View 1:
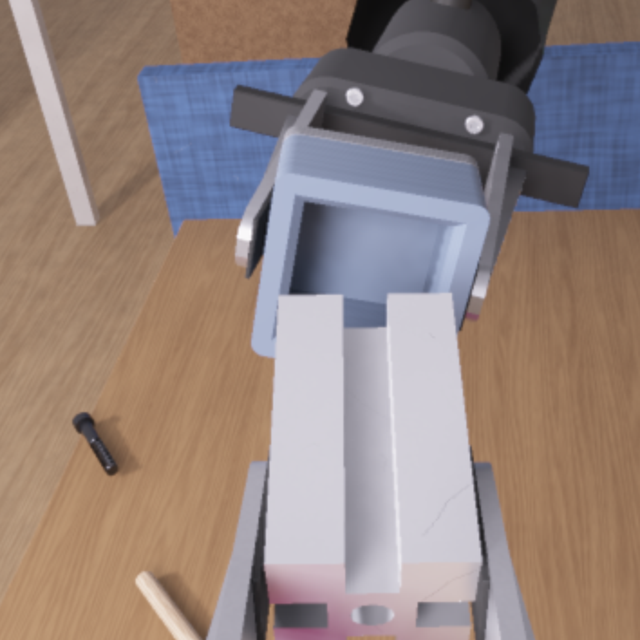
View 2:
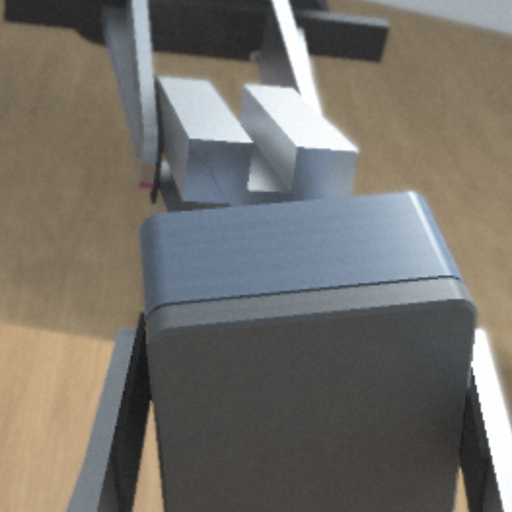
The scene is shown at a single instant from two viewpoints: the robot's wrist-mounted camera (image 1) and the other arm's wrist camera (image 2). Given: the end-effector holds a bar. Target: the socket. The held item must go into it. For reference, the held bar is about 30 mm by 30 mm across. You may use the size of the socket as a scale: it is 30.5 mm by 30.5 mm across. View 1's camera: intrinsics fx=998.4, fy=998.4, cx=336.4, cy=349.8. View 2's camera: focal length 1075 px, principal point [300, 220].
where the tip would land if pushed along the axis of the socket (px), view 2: [286, 317]
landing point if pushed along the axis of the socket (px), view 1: [365, 284]

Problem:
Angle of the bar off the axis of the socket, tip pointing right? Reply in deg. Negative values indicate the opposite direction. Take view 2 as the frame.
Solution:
6

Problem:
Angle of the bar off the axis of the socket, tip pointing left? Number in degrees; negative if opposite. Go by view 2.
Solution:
-6

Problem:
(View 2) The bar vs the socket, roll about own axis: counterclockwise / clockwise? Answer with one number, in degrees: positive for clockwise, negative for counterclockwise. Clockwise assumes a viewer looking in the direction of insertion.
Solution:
-11
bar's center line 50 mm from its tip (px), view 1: [371, 597]
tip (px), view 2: [264, 227]
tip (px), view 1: [364, 352]
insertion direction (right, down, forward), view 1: [0.03, -0.54, 0.84]
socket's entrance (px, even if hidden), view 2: [286, 317]
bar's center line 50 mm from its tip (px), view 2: [220, 152]
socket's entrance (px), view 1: [365, 284]
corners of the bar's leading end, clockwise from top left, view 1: [278, 295], [451, 293], [441, 403], [288, 405]
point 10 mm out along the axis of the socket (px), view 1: [365, 309]

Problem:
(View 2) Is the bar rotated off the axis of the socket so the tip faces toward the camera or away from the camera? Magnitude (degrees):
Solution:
toward, 13°

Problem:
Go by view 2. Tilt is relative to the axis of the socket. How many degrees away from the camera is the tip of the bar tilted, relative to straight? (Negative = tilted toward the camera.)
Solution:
-13°
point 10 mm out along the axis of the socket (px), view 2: [277, 280]
